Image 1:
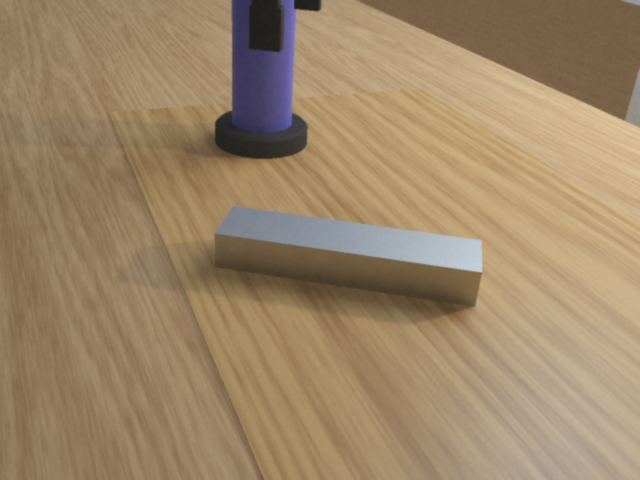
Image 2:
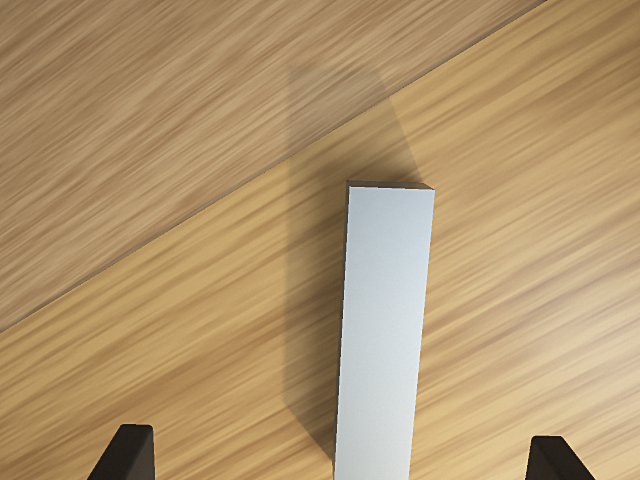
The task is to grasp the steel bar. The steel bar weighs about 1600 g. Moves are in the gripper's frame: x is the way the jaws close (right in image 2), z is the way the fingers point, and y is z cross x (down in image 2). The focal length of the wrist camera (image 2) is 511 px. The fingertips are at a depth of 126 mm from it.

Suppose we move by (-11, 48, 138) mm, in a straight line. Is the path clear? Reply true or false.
true

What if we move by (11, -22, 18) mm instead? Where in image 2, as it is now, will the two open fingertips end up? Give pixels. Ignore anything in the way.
(211, 339) and (549, 349)
